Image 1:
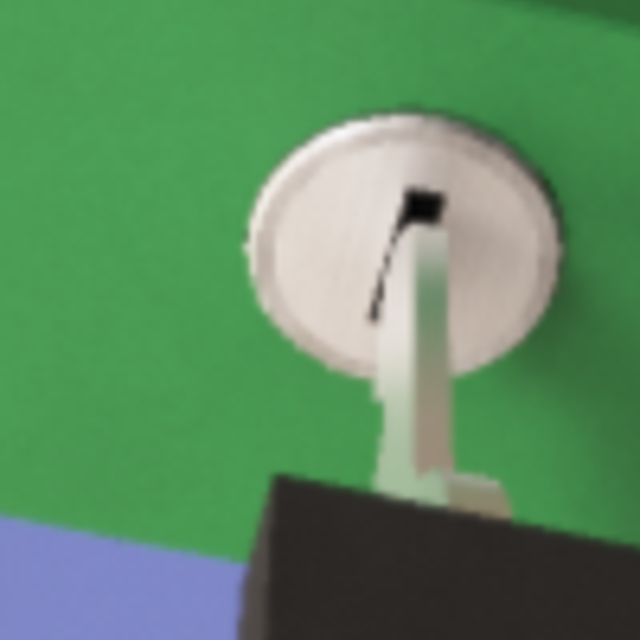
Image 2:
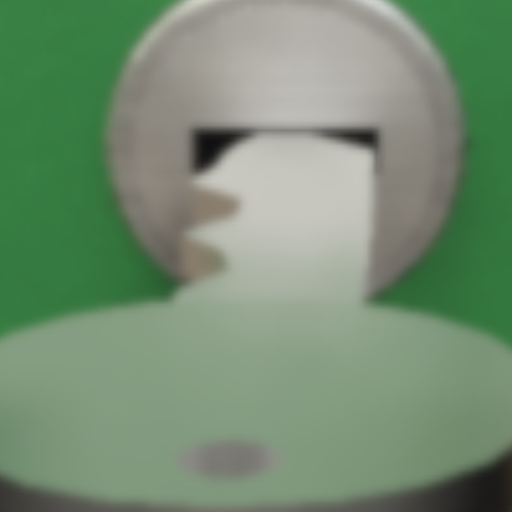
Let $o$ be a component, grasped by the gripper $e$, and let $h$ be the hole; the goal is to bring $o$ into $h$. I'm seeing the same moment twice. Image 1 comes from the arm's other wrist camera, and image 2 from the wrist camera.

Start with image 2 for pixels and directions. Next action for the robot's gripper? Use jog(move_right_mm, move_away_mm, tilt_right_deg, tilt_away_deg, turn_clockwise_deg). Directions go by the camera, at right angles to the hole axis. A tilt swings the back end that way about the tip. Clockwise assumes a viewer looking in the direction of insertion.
jog(0.0, -0.1, 0, 0, 0)
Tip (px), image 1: (408, 260)
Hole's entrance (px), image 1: (406, 258)
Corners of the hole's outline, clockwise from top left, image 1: (406, 185), (448, 194), (406, 329), (366, 320)
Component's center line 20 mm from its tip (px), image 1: (410, 483)
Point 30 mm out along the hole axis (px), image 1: (407, 604)
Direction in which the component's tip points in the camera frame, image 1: [0.00, -0.66, 0.75]
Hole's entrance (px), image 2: (285, 150)
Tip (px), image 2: (285, 153)
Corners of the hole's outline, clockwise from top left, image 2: (190, 127), (379, 127), (379, 173), (191, 173)
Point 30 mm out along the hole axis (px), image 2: (259, 348)
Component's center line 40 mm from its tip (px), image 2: (238, 440)
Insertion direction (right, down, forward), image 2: [0.00, -0.19, 0.98]
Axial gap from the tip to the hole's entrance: 0 mm
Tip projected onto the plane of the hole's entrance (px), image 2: (285, 152)
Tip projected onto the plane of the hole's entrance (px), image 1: (408, 259)
